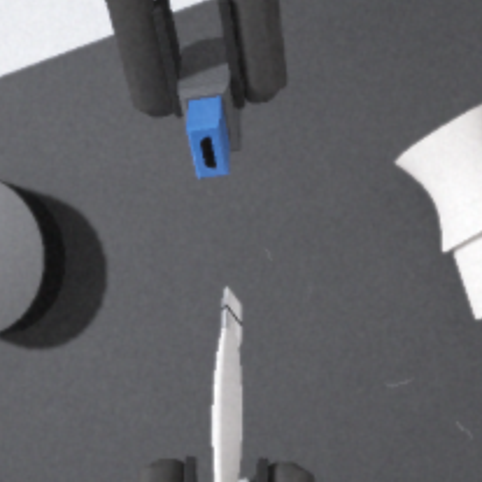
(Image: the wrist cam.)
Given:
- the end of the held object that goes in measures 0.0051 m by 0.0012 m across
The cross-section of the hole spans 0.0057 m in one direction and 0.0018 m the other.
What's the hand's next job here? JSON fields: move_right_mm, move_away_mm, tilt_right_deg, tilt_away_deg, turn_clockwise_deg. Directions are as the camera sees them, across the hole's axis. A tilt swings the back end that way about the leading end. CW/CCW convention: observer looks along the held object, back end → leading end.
{"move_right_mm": -4.7, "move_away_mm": -26.3, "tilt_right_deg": 0, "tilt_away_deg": 0, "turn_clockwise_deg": 20}
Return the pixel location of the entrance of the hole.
[208, 153]
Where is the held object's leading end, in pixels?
[231, 296]
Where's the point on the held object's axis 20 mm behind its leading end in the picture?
[228, 384]
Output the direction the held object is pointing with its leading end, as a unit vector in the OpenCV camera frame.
[0.02, -0.78, 0.62]
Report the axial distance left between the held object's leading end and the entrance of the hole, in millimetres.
2.8
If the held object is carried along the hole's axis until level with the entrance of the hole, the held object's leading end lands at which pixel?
[231, 285]
